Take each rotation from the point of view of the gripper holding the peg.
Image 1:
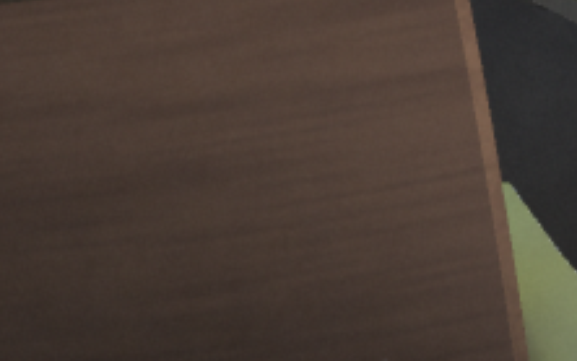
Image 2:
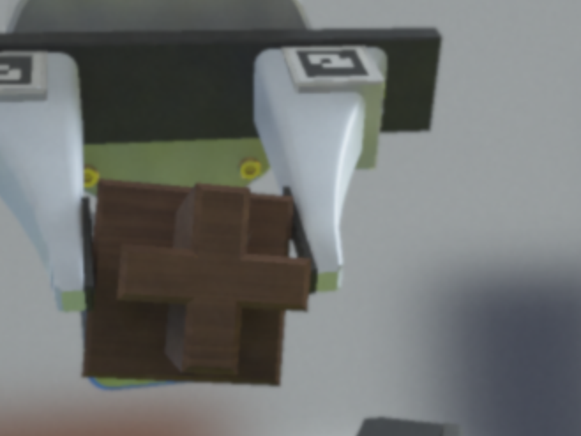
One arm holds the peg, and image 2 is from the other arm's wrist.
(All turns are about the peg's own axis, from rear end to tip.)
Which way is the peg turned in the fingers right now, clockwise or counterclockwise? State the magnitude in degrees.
Counterclockwise, 8°
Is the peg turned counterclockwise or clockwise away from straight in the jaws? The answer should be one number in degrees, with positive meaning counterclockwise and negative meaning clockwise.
8
